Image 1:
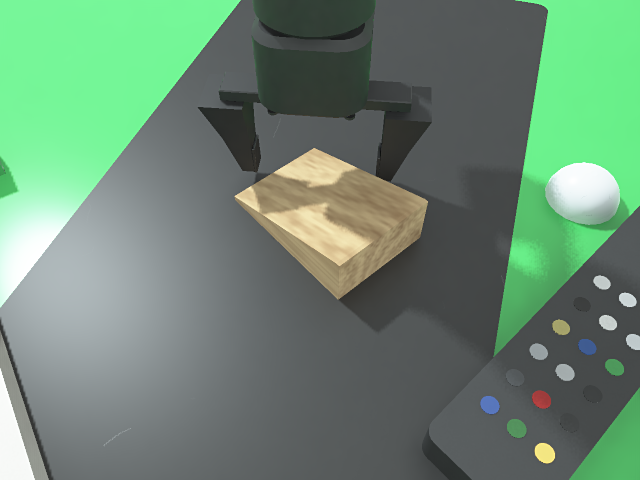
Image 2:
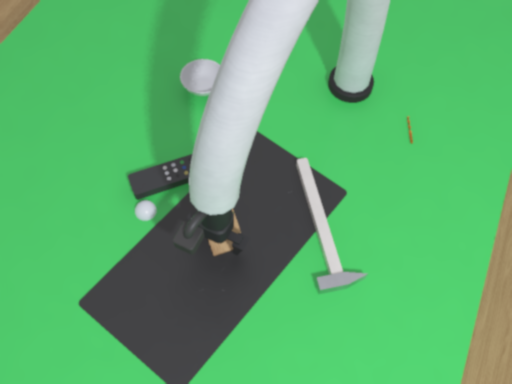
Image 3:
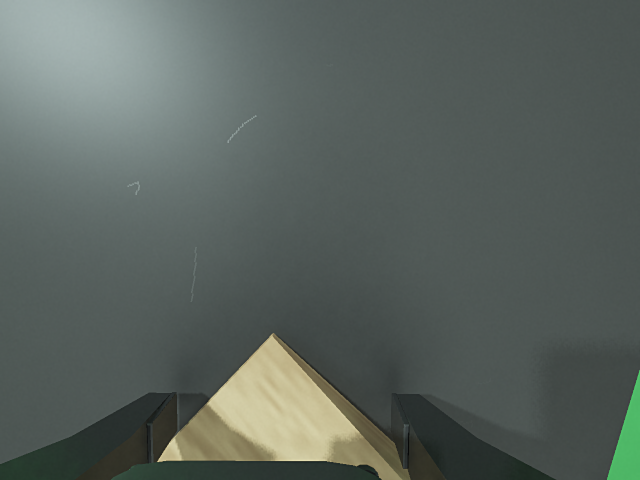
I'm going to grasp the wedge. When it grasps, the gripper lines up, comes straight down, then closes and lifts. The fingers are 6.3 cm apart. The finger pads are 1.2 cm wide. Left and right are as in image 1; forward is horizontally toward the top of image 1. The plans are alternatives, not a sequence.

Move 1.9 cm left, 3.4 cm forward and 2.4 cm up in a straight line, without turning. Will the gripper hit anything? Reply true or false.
false

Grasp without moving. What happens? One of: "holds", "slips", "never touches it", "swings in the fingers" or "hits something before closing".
slips

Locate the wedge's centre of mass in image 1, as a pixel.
(339, 218)
